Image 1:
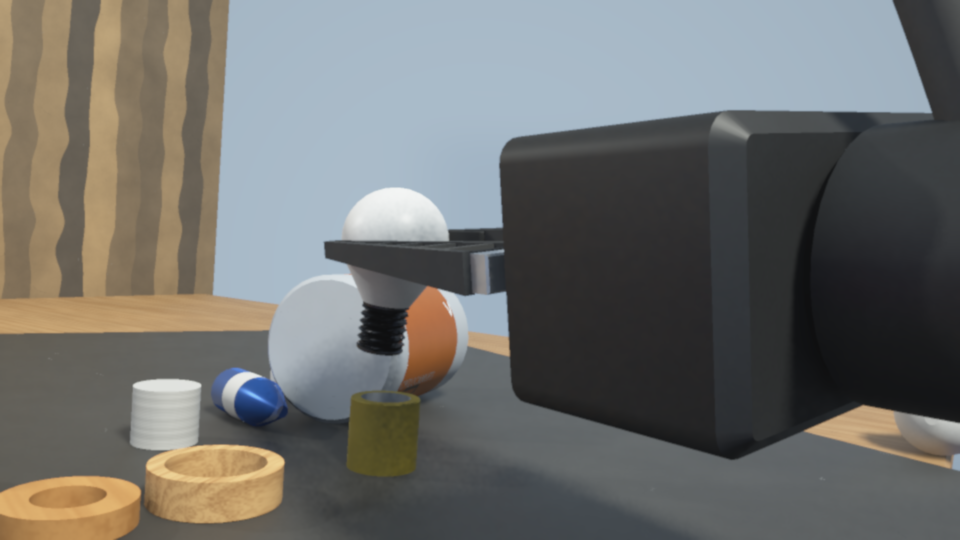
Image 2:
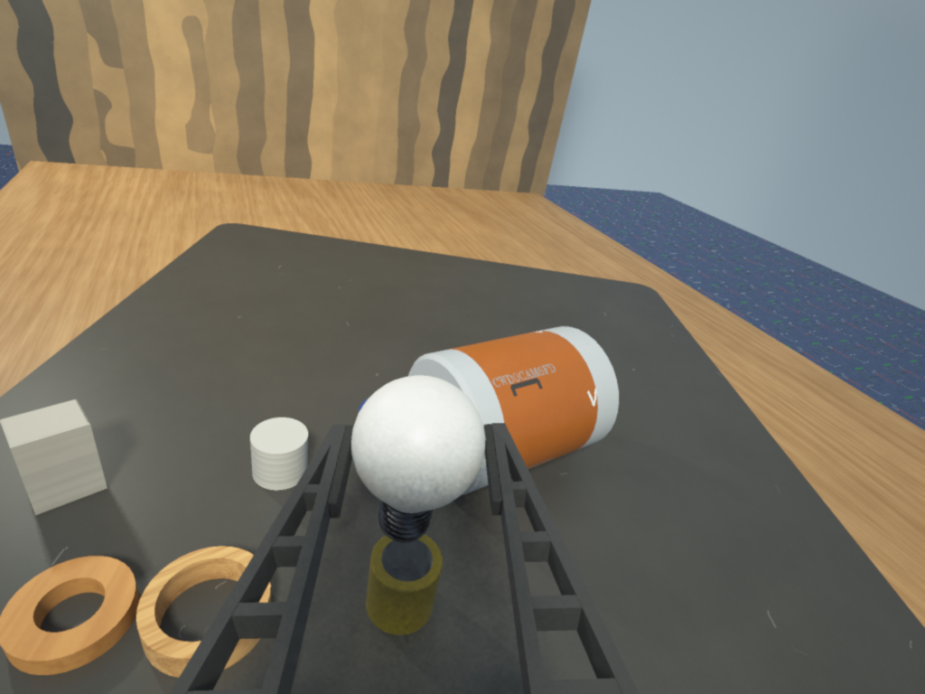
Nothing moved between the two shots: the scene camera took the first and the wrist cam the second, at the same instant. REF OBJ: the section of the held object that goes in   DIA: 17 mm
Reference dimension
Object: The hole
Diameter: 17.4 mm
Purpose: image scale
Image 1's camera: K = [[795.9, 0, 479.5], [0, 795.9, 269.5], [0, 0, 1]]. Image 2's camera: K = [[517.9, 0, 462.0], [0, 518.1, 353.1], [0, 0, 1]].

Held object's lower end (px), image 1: (379, 349)
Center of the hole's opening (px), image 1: (385, 397)
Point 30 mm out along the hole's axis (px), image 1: (391, 312)
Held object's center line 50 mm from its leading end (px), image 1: (400, 209)
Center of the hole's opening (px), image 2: (407, 558)
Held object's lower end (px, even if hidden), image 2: (404, 520)
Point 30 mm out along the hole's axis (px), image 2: (417, 496)
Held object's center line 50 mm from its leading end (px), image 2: (424, 413)
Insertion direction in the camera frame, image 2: [-0.16, 0.84, 0.51]
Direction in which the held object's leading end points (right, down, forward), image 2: [-0.18, 0.76, 0.62]
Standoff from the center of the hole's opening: 16.8 mm
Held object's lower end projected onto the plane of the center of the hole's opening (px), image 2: (399, 553)
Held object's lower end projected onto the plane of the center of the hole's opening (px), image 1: (376, 396)
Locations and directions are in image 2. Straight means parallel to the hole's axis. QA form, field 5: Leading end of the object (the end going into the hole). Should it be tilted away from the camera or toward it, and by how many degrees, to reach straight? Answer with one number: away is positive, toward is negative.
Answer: -8°
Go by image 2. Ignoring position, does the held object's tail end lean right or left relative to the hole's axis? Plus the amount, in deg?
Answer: Right, 1°
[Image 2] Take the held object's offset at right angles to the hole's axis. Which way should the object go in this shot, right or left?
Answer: It should go right.
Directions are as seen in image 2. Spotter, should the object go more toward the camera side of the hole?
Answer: Yes
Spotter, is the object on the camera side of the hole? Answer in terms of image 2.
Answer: No
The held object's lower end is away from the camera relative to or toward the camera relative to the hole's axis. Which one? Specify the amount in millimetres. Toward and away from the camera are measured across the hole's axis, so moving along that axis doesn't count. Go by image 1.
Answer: Toward, 0.2 mm
